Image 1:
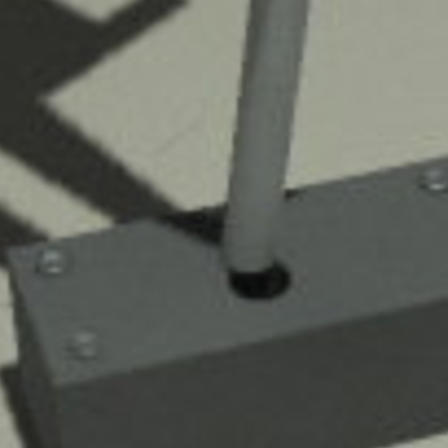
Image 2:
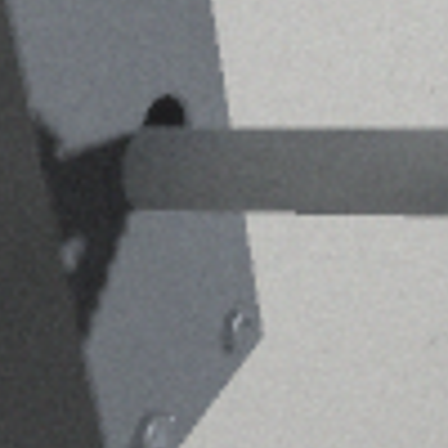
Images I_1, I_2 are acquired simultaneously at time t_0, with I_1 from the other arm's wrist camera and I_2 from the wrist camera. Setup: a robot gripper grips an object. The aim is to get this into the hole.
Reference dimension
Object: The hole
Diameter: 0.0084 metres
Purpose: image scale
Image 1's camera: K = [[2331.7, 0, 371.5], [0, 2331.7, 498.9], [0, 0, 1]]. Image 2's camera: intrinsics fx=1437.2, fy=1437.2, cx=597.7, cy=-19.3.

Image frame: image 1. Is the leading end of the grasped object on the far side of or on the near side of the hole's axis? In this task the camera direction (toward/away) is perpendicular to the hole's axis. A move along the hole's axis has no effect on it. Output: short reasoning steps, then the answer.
Image 1: tip at [247, 254], hole at [259, 277]
Image 2: tip at [146, 169], hole at [166, 140]
Let g be the gap along the axis, d the offset away from image 1's camera, and s the offset to the right in image 1
s ≈ -1.6 mm
In image 1 it looks 3.2 mm out along the axis: 0.73 g + 0.68 d = 3.2
In image 2 it looks -1.3 mm out along the axis: 0.86 g - 0.49 d - 0.15 s = -1.3
Solving: g = 0.6 mm, d = 4.1 mm
Final answer: far side

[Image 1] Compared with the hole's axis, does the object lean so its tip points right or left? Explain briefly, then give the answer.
Tip at [247, 254]
30 mm back along its center line: [269, 79]
If it were straight, that would be at [243, 76]
The difference has a component of 26.3 px right
At about 7.94 px/mm, that's 26.3 / 7.94 = 3.3 mm
Its back end leans asin(3.3 / 30) = 6° that way, so its tip points left
Final answer: left

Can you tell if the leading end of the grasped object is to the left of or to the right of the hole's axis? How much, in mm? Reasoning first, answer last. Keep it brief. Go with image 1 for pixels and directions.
Tip at [247, 254], hole at [259, 277]
Gap along the axis ≈ 0.6 mm
Pushed straight in, it lands at [247, 257]
Its miss has a component of 11.5 px left
Scale that way ≈ 7.4 px/mm
Offset = 11.5 / 7.4 = 1.6 mm
Final answer: left, 1.6 mm
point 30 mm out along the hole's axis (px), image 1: [256, 101]
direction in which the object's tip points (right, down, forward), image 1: [-0.13, 0.66, 0.74]
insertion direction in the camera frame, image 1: [-0.02, 0.67, 0.75]
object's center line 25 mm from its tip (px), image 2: [405, 172]
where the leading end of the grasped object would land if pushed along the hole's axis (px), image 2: [140, 168]

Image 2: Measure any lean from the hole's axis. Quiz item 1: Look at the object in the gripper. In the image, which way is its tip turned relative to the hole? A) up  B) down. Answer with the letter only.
B
